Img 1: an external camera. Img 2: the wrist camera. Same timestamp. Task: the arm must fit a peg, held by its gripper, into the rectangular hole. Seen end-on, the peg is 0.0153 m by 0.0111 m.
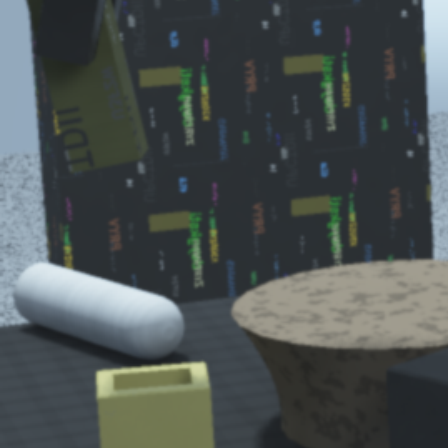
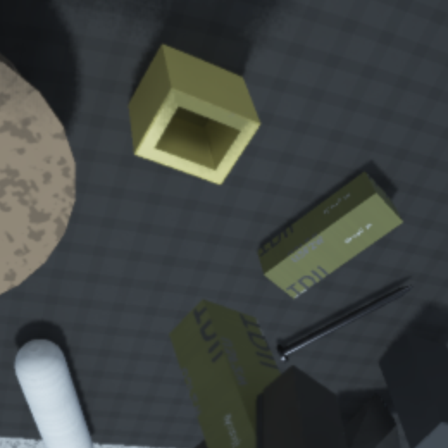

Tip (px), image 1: (109, 160)
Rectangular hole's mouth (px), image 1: (152, 378)
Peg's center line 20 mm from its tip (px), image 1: (87, 71)
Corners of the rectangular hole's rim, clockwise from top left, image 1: (112, 374), (190, 367), (193, 383), (113, 390)
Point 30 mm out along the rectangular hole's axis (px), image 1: (143, 242)
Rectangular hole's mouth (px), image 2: (197, 139)
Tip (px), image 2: (213, 325)
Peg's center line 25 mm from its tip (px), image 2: (251, 425)
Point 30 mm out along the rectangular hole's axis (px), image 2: (216, 214)
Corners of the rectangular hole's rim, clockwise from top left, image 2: (178, 106), (241, 130), (215, 170), (153, 148)
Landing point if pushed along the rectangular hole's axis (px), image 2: (186, 198)
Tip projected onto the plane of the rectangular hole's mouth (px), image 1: (123, 360)
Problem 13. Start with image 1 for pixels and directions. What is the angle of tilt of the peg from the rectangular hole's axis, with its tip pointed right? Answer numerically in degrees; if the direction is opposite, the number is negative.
10
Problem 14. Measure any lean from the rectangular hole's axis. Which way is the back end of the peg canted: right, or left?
It's canted left.
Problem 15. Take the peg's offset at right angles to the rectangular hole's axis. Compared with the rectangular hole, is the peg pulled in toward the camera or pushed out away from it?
Pushed out
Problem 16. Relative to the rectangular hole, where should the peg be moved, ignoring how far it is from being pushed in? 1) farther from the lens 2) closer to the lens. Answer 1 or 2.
2
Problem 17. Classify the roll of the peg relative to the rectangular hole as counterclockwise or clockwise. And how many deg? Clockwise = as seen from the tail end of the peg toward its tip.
Clockwise, 11°
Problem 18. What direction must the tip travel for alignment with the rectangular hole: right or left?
Right
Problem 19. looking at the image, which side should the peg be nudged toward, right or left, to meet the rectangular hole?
right
